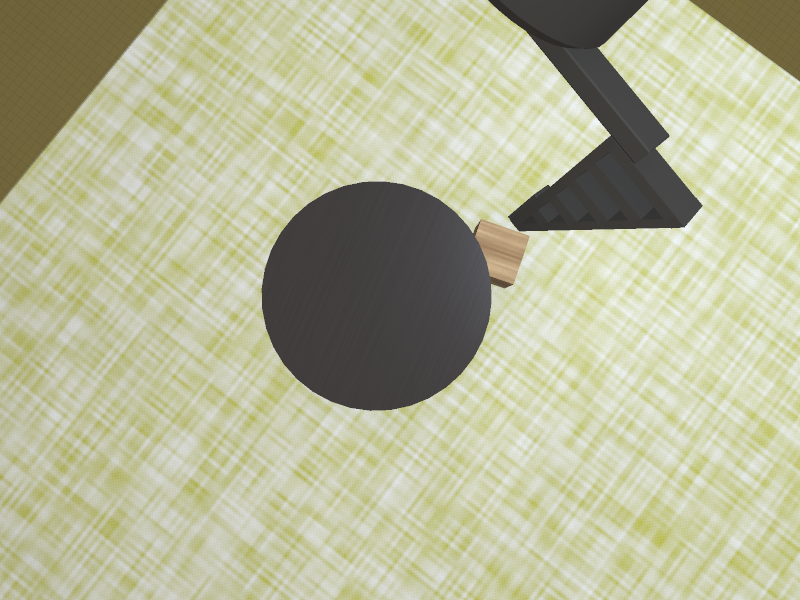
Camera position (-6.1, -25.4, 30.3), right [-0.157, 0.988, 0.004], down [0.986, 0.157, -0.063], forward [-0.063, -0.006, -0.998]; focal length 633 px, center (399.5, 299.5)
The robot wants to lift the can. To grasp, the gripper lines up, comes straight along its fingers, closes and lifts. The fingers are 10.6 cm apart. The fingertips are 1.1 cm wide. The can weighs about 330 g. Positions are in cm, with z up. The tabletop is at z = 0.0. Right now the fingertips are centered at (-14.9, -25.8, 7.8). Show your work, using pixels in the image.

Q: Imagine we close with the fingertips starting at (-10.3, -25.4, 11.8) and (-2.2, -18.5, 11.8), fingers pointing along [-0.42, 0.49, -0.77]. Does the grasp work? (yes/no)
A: Open fingertips: (418, 200) and (612, 510)
Their height above the table: 11.8 cm
Way in: a finger hits the can at (386, 210).
Answer: no
